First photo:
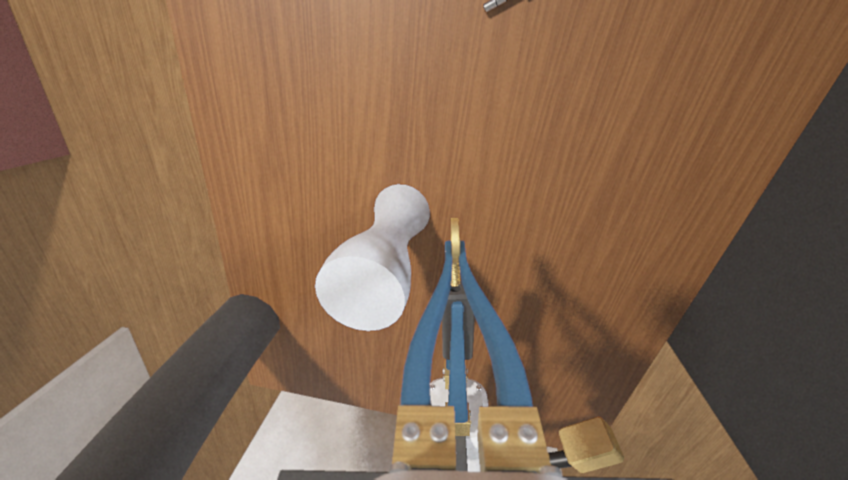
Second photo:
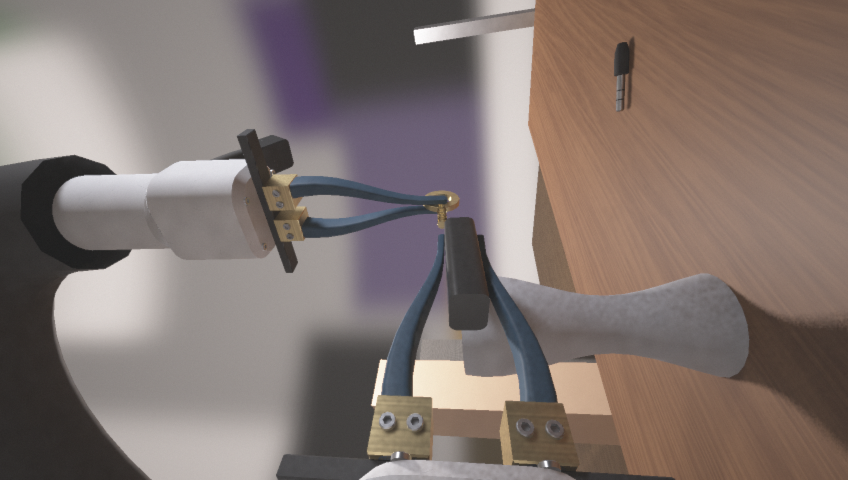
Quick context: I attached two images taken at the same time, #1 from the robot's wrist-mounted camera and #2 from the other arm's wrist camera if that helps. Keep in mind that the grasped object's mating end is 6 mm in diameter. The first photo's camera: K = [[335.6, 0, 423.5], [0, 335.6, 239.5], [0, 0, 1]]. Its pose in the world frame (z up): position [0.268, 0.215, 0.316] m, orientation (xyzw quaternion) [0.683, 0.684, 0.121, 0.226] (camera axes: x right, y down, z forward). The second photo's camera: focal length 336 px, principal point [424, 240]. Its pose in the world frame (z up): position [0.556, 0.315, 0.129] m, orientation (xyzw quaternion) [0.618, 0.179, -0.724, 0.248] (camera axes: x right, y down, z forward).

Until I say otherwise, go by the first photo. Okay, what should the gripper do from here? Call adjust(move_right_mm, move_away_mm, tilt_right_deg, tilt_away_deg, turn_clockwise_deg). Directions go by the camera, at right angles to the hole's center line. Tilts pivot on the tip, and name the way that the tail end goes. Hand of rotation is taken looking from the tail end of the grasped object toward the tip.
adjust(-0.1, 9.2, 0, 0, 0)
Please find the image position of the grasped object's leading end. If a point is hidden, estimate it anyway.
[454, 282]
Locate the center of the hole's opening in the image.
[454, 287]
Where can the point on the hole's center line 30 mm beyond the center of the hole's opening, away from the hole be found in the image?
[454, 249]
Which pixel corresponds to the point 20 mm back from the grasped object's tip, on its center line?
[454, 255]
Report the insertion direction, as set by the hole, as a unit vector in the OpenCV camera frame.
[0.05, 0.83, 0.56]
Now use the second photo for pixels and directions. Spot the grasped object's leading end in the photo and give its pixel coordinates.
[442, 224]
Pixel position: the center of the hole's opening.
[459, 235]
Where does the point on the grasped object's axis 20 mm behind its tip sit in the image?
[441, 208]
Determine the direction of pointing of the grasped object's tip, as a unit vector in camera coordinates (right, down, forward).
[-0.02, 0.57, -0.82]
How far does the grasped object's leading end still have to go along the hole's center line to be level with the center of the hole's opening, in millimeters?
12.0 mm
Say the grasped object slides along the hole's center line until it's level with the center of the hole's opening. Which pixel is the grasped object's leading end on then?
[443, 236]
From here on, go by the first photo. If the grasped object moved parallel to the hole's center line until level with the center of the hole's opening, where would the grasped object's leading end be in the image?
[454, 297]
